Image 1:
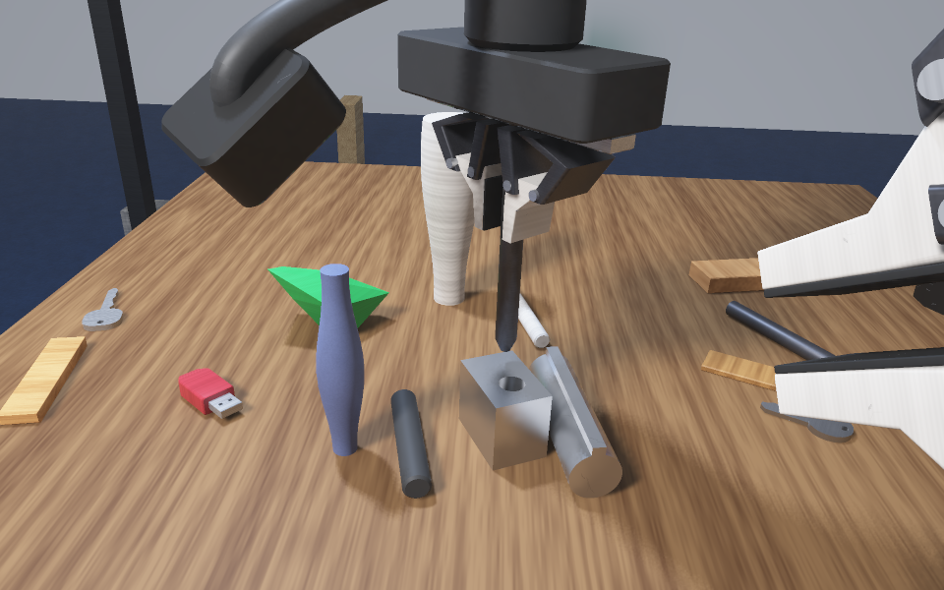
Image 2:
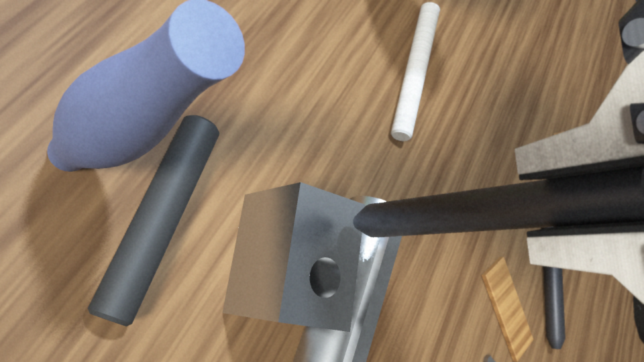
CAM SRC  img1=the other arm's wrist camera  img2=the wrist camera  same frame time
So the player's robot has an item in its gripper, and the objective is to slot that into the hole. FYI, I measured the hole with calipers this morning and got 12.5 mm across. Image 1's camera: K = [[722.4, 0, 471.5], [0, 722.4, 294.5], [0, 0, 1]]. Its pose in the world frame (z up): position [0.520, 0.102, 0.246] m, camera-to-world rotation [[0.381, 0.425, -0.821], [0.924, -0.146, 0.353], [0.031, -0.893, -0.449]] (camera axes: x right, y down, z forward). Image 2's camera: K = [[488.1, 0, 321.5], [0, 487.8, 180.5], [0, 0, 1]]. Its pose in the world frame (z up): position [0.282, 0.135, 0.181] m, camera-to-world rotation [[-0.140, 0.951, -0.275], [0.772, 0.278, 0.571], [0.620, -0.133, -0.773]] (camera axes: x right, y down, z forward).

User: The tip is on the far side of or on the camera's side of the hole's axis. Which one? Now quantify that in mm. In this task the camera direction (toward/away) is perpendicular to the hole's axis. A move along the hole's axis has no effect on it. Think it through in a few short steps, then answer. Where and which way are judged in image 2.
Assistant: Image 2: tip at (358, 222), hole at (325, 277)
Image 1: tip at (505, 349), hole at (511, 383)
Let g be the gap along the axis, d the offset away from image 2's camera, and s the offset downward in image 2
s ≈ -17.1 mm
In image 2 it looks 10.2 mm out along the axis: 0.63 g + 0.78 d + 0.07 s = 10.2
In image 1 it looks -4.4 mm across the axis (right is positive): 0.76 d + 0.65 s = -4.4
Solving: g = 7.2 mm, d = 8.8 mm
Answer: 8.8 mm to the far side

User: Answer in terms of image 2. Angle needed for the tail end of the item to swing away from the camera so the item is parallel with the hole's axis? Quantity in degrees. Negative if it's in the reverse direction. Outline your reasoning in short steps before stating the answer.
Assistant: Tip at (358, 222)
50 mm back along its center line: (499, 208)
If it were straight, that would be at (499, 208)
The difference has a component of 0.0 px away from the camera
At about 2.32 px/mm, that's 0.0 / 2.32 = 0.0 mm
Its tail end leans asin(0.0 / 50) = 0° that way
Answer: 0
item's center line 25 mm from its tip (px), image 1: (507, 303)
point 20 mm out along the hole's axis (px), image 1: (514, 346)
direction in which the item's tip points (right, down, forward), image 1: [-0.03, 0.89, 0.45]
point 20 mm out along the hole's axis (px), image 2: (369, 279)
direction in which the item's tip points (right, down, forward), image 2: [-0.62, 0.13, 0.77]
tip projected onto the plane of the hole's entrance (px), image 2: (344, 223)
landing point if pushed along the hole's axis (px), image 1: (504, 362)

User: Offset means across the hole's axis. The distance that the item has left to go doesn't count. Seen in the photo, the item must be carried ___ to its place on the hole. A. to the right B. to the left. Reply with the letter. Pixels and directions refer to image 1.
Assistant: A

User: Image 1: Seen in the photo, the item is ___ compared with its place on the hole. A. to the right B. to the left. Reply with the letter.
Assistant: B
